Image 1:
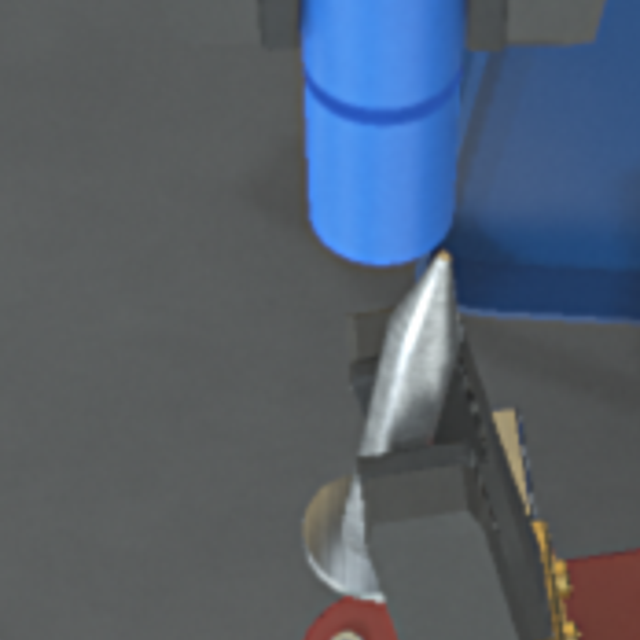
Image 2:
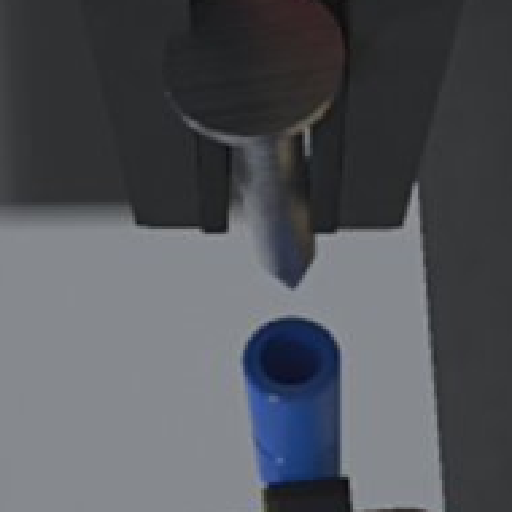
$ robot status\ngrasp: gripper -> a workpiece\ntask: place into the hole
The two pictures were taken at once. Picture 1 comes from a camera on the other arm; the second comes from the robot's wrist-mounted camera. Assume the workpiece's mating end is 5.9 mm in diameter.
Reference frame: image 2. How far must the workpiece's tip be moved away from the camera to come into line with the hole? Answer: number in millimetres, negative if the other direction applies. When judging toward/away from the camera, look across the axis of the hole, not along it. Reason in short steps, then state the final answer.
Image 2: tip at [292, 286], hole at [291, 357]
Image 1: tip at [444, 257], hole at [381, 211]
Let g be the gap along the axis, d the offset away from image 2's camera, and s the offset to the right in image 2
s ≈ 0.7 mm
In image 2 it looks 7.1 mm out along the axis: 0.48 g + 0.88 d = 7.1
In image 1 it looks 3.4 mm out along the axis: 0.64 g - 0.02 d - 0.76 s = 3.4
Solving: g = 6.3 mm, d = 4.6 mm
Final answer: -4.6
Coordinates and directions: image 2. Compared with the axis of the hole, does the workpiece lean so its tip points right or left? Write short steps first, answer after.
Tip at [292, 286]
30 mm back along its center line: [265, 129]
If it were straight, that would be at [279, 84]
The difference has a component of 17.4 px left
At about 12.8 px/mm, that's 17.4 / 12.8 = 1.4 mm
Its back end leans asin(1.4 / 30) = 3° that way, so its tip points right
Final answer: Right
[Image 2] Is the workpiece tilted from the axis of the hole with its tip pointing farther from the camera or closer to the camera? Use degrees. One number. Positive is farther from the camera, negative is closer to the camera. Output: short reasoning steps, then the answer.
If it were straight, the workpiece would be seen about 32° from end-on
It's seen about 24° from end-on
Its back end leans 32 - 24 = 8° closer to the camera, so its tip points farther from the camera
Final answer: 8
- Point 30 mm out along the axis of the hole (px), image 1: [380, 437]
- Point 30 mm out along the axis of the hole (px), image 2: [277, 180]
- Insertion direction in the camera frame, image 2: [0.08, 0.49, 0.87]
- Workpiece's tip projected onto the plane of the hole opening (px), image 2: [294, 317]
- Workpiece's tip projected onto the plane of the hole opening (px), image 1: [446, 203]
